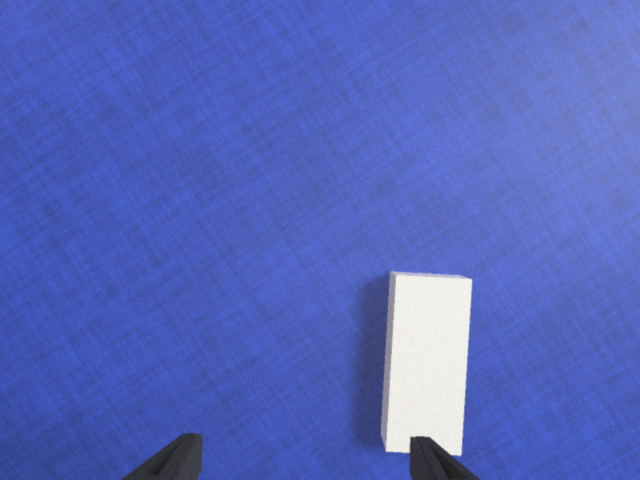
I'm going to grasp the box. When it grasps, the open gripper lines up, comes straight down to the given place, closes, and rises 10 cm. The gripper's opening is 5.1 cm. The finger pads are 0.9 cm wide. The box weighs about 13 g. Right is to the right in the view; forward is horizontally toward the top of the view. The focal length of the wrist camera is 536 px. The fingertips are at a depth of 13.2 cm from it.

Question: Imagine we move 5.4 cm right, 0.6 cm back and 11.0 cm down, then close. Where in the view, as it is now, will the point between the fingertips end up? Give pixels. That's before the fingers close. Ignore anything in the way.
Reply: (431, 365)

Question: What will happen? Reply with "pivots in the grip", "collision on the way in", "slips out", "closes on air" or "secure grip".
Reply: secure grip
